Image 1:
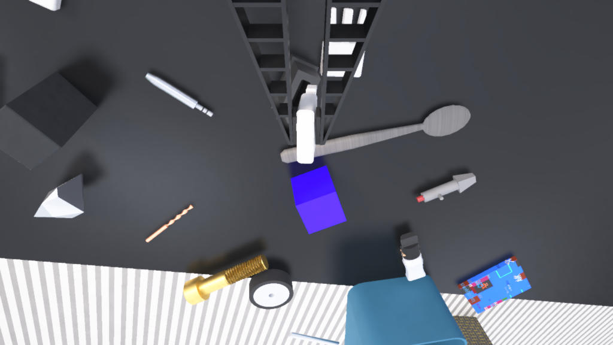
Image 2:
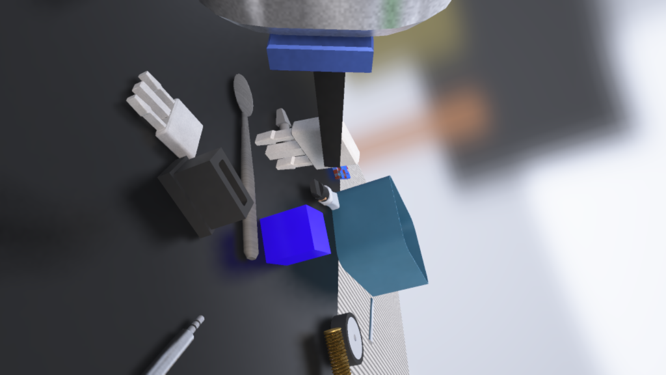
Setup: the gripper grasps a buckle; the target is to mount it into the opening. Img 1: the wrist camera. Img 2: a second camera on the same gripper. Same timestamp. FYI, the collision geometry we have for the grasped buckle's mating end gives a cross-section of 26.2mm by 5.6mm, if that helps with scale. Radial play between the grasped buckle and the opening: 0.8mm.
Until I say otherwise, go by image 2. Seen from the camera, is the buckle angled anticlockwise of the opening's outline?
Yes

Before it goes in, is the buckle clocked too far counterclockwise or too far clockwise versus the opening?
counterclockwise

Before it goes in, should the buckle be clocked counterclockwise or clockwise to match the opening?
clockwise

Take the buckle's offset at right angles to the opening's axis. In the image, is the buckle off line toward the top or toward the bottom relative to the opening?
Toward the top

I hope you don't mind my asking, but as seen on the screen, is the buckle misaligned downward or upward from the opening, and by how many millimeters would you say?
Upward, 8.8 mm

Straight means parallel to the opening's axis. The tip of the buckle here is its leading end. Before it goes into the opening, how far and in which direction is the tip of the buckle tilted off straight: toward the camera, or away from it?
9° away from the camera

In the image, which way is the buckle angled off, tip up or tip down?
Tip up

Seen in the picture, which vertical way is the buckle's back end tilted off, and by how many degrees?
Down, 10°

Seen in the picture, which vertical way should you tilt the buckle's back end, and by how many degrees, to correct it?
Up, 10°
